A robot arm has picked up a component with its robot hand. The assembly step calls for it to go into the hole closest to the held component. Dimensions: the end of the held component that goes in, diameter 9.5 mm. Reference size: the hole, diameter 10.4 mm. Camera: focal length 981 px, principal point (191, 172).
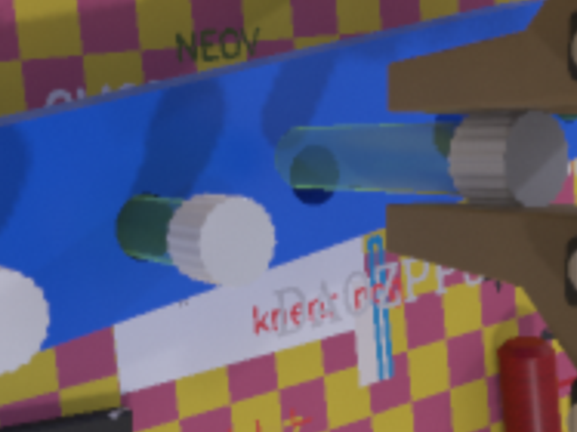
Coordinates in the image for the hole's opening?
(314, 175)
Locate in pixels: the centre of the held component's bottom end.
(296, 157)
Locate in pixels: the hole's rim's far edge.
(338, 175)
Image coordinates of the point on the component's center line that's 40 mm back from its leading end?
(500, 159)
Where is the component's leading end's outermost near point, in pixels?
(274, 156)
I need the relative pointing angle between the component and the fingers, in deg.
0 degrees
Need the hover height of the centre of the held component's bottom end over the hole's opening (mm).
7 mm
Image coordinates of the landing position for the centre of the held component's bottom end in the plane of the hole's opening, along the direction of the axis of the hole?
(269, 156)
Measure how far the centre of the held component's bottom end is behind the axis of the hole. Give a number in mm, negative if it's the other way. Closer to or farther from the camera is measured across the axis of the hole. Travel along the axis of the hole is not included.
-9
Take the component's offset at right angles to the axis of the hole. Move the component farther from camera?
Yes
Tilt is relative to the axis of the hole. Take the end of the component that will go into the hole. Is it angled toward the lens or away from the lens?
Toward the lens
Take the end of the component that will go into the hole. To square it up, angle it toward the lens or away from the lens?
Away from the lens
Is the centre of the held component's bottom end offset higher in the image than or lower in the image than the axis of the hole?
higher
